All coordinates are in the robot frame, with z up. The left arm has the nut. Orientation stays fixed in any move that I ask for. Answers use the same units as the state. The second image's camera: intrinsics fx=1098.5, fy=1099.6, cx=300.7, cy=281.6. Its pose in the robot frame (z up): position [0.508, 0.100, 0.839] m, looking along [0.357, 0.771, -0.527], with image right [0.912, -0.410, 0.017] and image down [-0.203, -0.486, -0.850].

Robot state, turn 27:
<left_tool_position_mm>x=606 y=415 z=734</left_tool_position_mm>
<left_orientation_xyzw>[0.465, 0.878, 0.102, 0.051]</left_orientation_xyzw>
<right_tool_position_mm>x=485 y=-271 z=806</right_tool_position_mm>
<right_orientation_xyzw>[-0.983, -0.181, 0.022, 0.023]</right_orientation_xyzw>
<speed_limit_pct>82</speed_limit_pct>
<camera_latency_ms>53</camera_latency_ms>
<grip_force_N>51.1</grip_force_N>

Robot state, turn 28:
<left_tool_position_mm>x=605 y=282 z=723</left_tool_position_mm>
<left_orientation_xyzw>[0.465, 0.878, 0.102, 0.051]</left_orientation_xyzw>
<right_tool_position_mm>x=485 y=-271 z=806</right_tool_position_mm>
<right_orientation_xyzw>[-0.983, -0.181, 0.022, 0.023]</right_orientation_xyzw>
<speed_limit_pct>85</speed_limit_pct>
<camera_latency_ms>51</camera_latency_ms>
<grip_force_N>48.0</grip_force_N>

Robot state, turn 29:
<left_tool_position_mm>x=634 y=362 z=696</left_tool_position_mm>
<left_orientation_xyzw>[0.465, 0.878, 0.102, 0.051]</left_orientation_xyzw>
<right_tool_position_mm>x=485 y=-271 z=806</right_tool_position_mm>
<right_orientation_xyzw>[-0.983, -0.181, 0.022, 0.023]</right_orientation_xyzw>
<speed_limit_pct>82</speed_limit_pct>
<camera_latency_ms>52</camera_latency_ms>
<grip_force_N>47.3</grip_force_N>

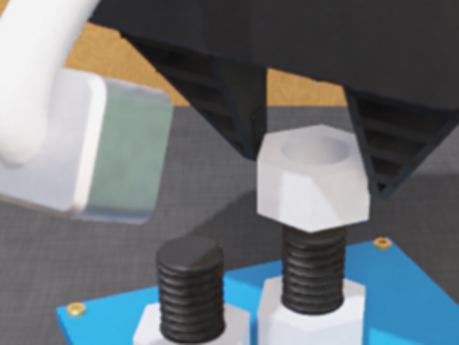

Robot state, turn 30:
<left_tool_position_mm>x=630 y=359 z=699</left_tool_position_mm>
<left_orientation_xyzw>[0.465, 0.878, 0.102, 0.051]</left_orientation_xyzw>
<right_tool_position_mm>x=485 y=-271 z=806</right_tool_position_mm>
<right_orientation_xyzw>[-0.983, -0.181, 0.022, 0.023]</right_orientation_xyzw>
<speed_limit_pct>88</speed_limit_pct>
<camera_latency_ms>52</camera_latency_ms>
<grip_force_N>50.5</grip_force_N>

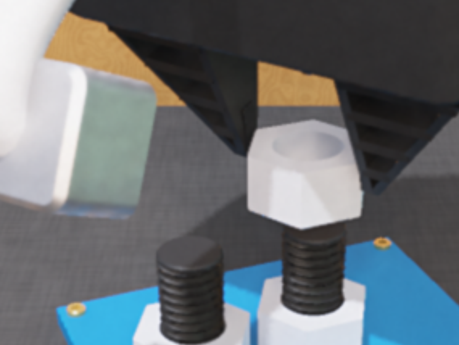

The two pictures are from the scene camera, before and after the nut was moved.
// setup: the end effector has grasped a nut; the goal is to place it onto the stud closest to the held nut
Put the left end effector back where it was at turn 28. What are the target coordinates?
x=605 y=282 z=723
